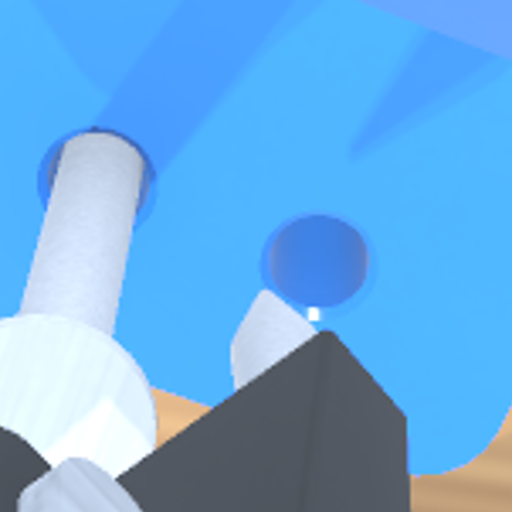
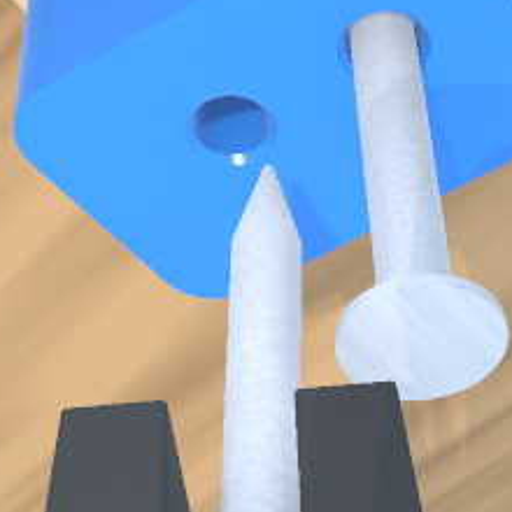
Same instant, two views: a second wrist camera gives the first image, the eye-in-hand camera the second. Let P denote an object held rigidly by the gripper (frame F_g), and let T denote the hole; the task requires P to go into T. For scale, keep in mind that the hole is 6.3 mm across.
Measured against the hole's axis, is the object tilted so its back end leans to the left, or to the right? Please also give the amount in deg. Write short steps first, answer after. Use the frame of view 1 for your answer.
Tip at x=265, y=295
10 mm back along its center line: x=278, y=369
If it were straight, that would be at x=260, y=370
The difference has a component of 18.2 px to the right
At about 17.72 px/mm, that's 18.2 / 17.72 = 1.0 mm
Its back end leans asin(1.0 / 10) = 6° that way, so its tip points to the left
Answer: 6° right

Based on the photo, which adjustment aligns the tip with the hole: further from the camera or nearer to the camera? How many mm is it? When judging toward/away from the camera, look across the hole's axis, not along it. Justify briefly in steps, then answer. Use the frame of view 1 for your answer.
View 1: tip at x=265, y=295, hole at x=319, y=266
View 2: tip at x=268, y=168, hole at x=231, y=130
Let g be the gap along the axis, d the offset away from view 1's camera, and s the offset to the right in view 1
s ≈ -3.3 mm
In view 1 it looks 1.7 mm out along the axis: 0.41 g + 0.91 d + 0.03 s = 1.7
In view 2 it looks 3.0 mm out along the axis: 0.65 g - 0.44 d + 0.62 s = 3.0
Solving: g = 7.0 mm, d = -1.2 mm
Answer: 1.2 mm further

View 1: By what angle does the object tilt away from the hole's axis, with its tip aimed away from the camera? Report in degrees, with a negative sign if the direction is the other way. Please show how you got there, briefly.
If it were straight, the object would be seen about 25° from end-on
It's seen about 25° from end-on
Its back end leans 25 - 25 = 0°
Answer: 0

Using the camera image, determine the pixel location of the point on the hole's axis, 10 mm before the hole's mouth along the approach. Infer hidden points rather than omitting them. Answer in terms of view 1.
x=318, y=336

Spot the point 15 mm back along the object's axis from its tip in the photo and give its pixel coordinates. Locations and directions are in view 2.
x=264, y=321

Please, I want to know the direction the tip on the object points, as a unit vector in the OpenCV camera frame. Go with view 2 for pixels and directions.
[-0.08, -0.80, 0.59]

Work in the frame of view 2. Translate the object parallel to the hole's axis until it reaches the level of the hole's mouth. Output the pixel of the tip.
x=265, y=111

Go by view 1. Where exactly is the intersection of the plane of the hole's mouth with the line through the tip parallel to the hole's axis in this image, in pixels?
x=268, y=248
